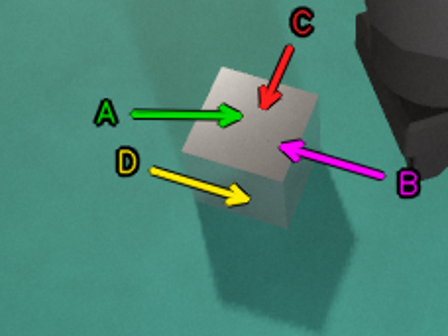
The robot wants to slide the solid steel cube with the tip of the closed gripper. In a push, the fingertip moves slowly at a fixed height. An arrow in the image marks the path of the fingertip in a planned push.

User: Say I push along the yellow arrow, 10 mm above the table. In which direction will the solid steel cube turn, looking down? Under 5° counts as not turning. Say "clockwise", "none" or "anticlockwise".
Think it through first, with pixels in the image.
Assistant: The push goes from (152, 170) to (245, 199).
In the image, it goes mostly right.
The center of mass is at (255, 149). Projected to the push's height, it's at (257, 165).
The push's line passes below the center of mass.
Pushing right, below the center of mass, turns it counterclockwise.
Answer: anticlockwise
